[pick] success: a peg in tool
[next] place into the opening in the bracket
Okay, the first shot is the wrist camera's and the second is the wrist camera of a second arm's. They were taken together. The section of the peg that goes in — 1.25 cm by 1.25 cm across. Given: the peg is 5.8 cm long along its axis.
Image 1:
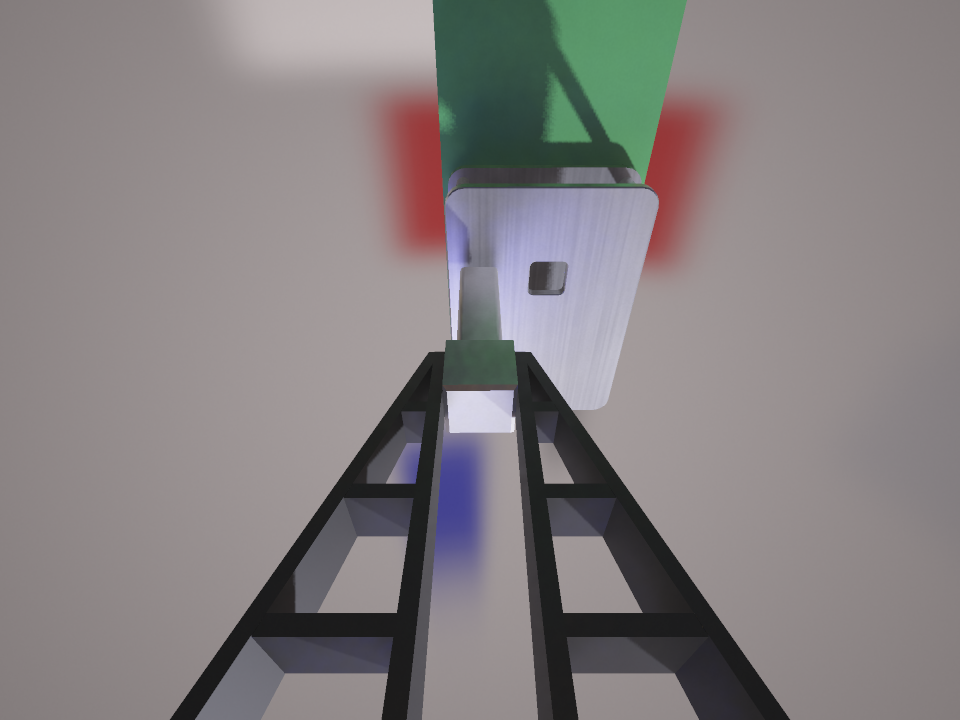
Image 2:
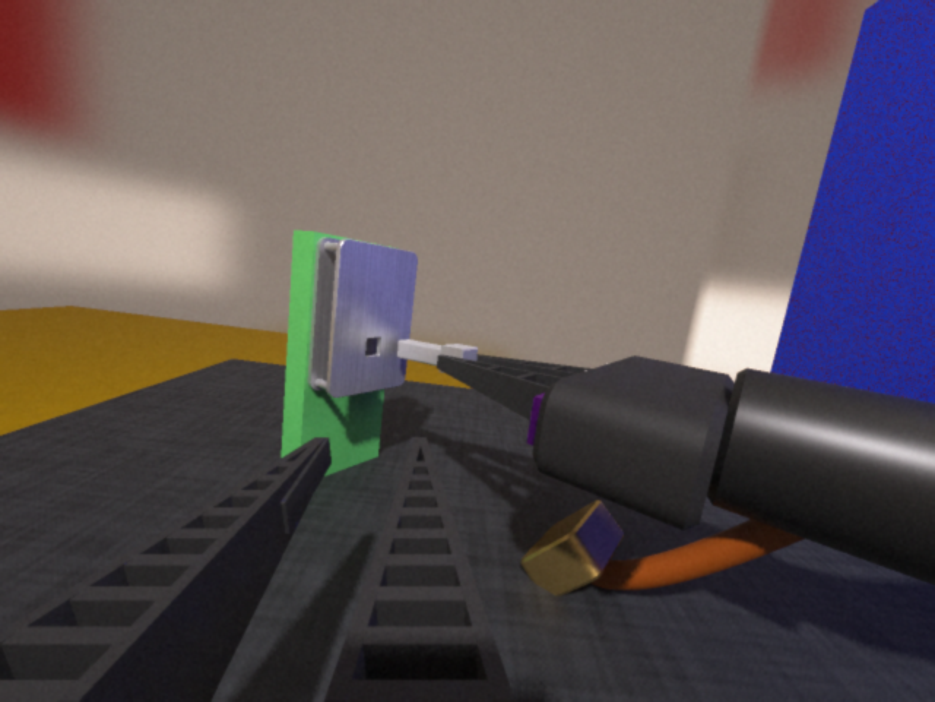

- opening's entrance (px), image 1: (547, 278)
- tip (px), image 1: (479, 282)
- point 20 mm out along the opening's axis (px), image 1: (555, 310)
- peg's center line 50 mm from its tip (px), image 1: (480, 390)
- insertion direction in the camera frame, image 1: [0.00, -0.64, 0.77]
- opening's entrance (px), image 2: (373, 346)
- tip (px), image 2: (403, 348)
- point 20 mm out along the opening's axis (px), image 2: (394, 353)
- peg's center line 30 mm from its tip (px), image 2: (436, 355)
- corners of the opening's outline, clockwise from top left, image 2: (366, 337), (381, 337), (379, 355), (365, 357)
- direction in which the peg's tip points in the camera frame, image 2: [-0.81, -0.15, 0.56]
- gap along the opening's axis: 5.1 mm
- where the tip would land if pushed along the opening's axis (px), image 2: (398, 346)
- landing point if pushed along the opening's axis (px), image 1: (479, 275)
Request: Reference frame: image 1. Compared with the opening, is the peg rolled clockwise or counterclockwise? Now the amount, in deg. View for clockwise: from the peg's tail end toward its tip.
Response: 0°
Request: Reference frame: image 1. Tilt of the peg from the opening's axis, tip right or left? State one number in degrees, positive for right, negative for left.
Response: 0
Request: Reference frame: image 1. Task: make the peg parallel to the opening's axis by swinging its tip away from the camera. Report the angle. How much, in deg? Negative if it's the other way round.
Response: 3
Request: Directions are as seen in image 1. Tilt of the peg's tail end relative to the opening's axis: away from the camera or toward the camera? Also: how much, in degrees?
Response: away, 3°
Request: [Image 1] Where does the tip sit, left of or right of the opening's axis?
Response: left
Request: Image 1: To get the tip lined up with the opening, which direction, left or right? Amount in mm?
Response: right, 23.5 mm
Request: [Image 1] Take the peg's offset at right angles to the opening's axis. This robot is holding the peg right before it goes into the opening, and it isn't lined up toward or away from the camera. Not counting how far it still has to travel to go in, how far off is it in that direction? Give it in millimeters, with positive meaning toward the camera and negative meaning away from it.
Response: +5.0 mm
